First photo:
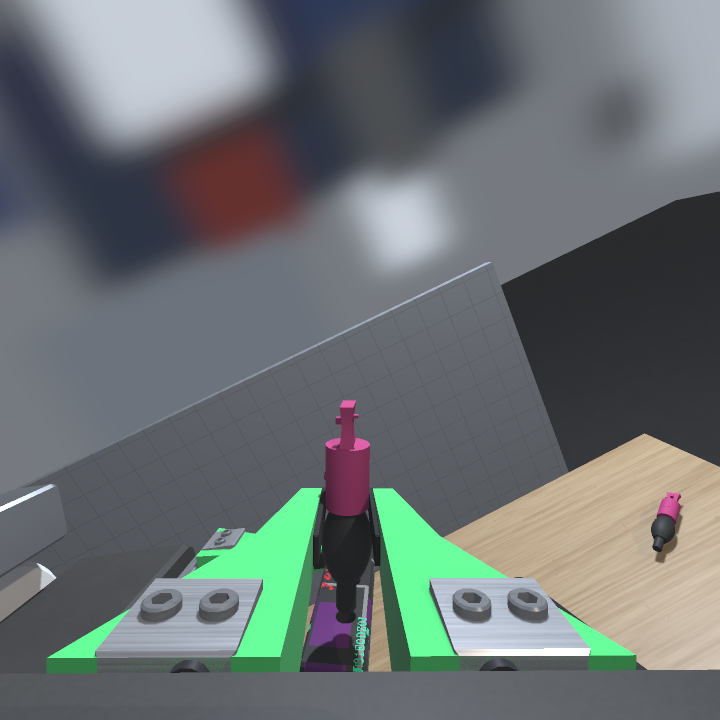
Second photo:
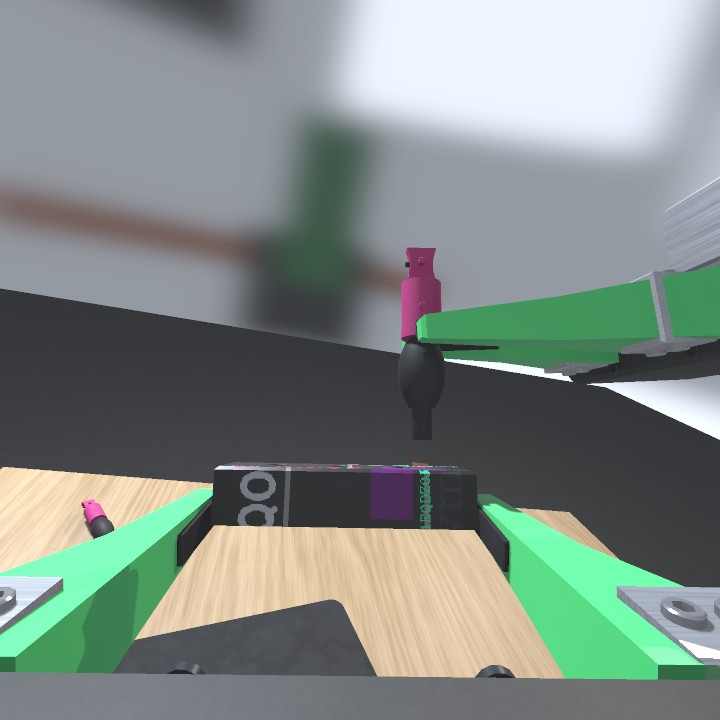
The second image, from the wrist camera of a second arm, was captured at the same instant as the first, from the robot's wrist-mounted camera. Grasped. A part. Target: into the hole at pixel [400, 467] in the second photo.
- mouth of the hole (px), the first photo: (345, 615)
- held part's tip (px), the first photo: (346, 606)
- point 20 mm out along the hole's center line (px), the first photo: (346, 559)
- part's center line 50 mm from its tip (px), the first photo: (347, 452)
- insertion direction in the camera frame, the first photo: [-0.01, 0.99, 0.10]
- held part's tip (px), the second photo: (422, 439)
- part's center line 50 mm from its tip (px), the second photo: (421, 290)
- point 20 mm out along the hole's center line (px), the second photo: (400, 403)
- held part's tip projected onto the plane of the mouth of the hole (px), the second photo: (422, 467)
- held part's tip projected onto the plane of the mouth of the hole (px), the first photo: (345, 631)
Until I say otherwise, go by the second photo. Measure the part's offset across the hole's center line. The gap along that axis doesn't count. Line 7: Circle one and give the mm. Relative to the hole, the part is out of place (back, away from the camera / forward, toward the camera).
Back, away from the camera, 2 mm
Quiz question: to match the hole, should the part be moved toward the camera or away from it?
Toward it
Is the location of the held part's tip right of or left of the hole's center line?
right
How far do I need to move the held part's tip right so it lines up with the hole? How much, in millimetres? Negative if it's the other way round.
-7
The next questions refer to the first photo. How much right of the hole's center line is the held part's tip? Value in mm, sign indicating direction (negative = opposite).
0
